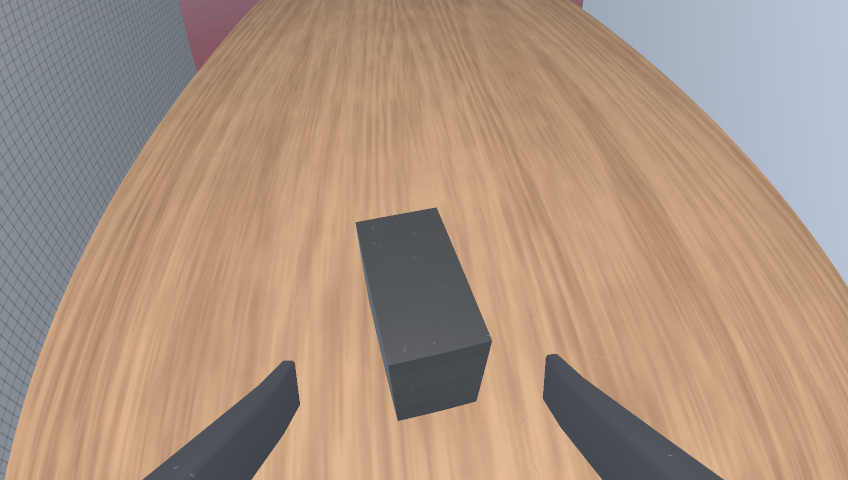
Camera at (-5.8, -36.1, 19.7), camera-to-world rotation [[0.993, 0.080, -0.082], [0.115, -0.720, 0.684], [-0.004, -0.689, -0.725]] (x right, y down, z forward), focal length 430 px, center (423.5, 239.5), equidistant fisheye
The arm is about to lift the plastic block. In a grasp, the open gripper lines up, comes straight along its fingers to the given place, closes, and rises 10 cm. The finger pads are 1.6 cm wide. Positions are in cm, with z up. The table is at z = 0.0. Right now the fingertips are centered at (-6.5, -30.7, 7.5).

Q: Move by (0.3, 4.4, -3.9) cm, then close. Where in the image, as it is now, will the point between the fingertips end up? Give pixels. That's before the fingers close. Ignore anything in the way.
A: (440, 330)

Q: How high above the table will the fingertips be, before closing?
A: 3.6 cm

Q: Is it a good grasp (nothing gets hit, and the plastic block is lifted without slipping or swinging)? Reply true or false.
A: true
